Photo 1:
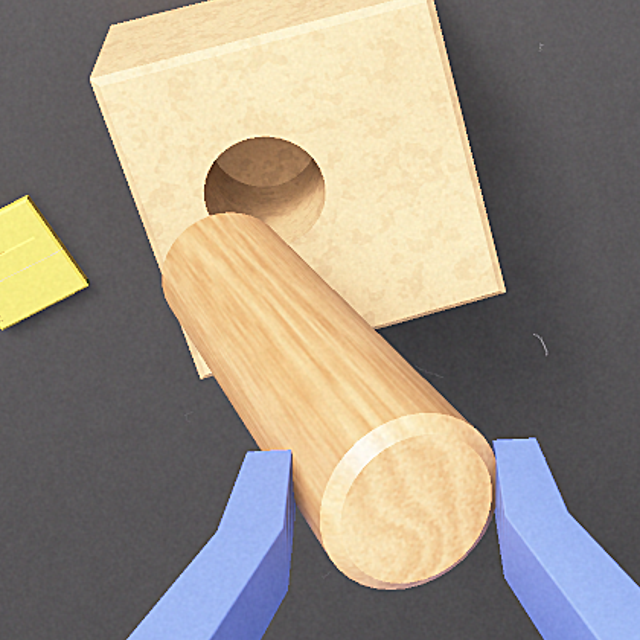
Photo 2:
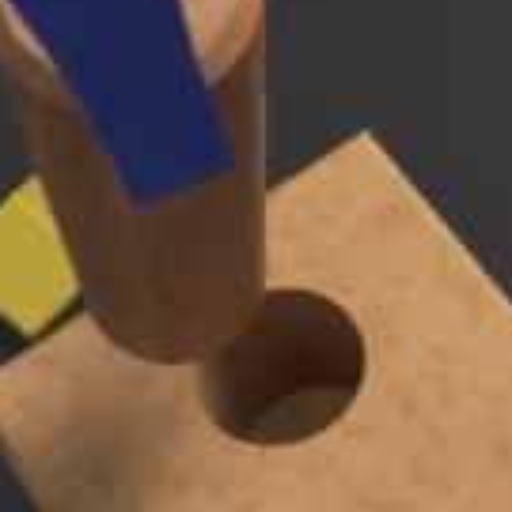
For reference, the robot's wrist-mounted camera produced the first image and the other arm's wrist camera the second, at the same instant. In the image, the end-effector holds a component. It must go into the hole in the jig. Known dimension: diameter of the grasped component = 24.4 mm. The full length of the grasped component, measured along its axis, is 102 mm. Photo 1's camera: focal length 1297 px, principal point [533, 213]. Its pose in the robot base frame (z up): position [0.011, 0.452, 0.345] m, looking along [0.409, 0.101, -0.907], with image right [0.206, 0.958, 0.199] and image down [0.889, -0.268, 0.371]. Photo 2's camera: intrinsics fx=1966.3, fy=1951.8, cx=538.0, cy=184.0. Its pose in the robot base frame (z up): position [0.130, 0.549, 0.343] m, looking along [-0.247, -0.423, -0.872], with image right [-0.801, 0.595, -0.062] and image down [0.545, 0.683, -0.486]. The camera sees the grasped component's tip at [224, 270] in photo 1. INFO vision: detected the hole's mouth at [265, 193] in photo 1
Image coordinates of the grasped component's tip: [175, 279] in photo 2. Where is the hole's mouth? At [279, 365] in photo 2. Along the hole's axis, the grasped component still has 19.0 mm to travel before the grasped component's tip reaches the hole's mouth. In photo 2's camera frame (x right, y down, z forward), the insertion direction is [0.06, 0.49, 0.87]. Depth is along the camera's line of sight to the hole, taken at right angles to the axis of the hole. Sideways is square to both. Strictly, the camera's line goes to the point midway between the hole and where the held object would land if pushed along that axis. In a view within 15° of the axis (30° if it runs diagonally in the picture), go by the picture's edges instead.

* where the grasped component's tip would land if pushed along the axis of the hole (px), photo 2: [205, 338]
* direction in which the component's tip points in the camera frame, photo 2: [-0.13, 0.30, 0.94]

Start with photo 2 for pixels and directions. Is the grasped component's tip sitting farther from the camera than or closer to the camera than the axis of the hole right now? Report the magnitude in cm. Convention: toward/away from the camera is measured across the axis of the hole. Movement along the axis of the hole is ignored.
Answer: 0.90 cm farther

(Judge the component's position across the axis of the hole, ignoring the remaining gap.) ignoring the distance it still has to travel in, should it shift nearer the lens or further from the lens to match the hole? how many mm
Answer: nearer the lens, 9.0 mm
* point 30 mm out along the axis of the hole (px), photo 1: [267, 251]
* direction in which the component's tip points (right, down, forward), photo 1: [-0.44, -0.26, 0.86]
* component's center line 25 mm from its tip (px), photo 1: [257, 312]
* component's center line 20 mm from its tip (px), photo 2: [167, 238]
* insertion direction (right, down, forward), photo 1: [-0.20, -0.37, 0.91]
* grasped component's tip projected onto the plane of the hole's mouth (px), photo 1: [225, 232]

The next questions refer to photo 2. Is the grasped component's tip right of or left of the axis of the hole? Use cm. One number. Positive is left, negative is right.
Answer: 0.78

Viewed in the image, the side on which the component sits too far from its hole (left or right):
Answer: Left

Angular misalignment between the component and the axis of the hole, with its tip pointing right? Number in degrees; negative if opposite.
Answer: -4.5

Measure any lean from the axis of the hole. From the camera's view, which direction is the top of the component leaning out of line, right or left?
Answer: Right

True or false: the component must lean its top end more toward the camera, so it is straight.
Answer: False

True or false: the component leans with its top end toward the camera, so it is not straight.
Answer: True
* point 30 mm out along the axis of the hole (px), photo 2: [237, 271]
